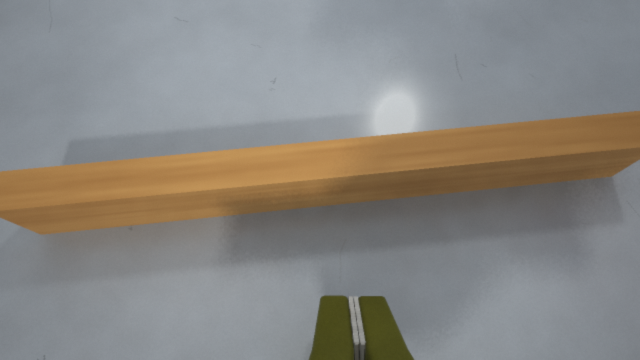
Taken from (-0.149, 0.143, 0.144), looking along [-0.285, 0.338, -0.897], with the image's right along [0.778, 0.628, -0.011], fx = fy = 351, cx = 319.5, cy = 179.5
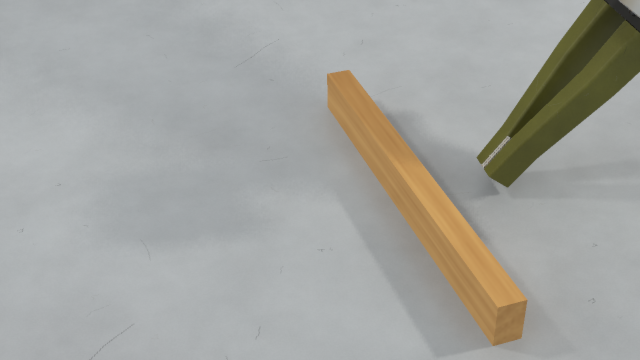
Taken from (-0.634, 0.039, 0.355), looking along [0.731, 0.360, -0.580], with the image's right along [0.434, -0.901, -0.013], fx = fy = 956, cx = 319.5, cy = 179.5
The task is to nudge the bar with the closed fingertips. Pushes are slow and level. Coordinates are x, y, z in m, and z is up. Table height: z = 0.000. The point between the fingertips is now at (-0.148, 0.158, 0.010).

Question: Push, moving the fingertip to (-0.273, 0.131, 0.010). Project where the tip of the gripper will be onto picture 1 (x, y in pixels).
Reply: (80, 174)

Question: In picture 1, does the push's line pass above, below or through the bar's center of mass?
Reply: Below it

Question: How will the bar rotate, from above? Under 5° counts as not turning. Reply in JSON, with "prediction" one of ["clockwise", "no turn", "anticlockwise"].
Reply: {"prediction": "clockwise"}

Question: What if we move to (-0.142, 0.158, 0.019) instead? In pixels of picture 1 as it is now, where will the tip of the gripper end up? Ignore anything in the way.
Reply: (368, 328)
